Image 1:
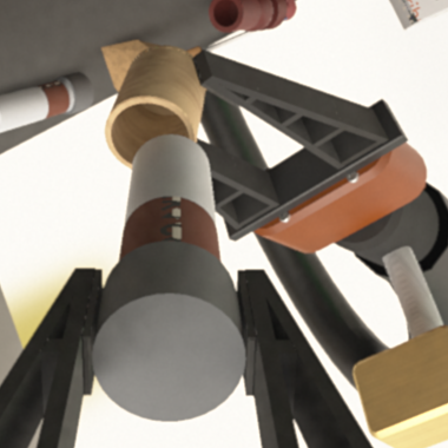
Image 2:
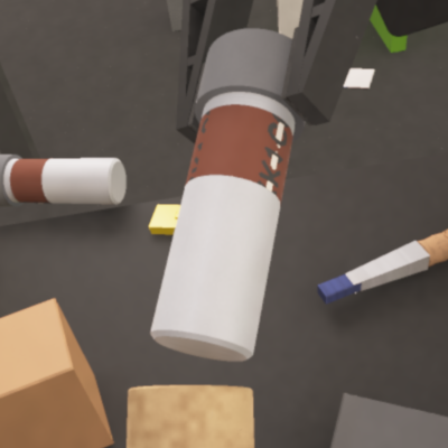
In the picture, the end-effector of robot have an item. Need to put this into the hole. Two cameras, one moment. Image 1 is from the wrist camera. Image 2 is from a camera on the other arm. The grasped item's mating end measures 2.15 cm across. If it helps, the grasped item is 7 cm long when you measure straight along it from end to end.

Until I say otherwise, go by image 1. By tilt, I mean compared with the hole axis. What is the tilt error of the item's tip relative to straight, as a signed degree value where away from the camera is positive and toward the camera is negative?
+11.3°

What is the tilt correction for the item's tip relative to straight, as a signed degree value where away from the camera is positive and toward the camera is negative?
-11.3°

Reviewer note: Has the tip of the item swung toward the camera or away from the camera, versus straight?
The tip has swung 11.3° away from the camera.

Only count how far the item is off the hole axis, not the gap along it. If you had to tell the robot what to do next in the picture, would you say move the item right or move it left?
I'd say move it left.

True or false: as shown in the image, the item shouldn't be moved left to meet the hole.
False

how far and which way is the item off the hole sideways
7.9 mm right

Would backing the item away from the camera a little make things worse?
Yes

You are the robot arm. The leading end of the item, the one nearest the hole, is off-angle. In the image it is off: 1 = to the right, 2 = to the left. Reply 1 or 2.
2

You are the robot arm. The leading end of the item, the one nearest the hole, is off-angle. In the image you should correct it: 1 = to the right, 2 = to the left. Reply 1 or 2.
1
